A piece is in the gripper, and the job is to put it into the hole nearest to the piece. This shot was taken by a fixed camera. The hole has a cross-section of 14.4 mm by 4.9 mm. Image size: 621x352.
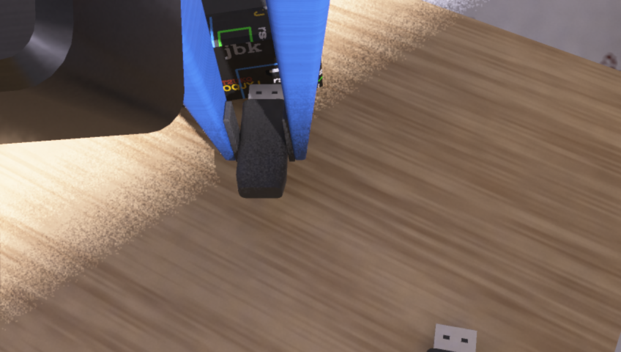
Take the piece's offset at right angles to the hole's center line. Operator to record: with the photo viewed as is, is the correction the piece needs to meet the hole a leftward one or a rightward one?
Rightward

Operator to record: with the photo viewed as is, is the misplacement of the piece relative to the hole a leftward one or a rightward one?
Leftward

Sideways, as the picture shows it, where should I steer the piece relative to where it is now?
Further right

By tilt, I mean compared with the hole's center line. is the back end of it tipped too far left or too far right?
left

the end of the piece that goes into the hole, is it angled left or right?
right

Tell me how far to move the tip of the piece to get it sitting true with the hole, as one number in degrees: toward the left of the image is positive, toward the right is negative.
9°

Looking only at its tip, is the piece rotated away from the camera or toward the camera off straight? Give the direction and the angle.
Away from the camera, 3°

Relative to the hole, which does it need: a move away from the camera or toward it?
away

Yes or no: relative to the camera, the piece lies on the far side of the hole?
No

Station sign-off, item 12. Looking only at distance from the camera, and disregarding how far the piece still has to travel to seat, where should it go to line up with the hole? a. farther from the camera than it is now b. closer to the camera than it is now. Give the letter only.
a
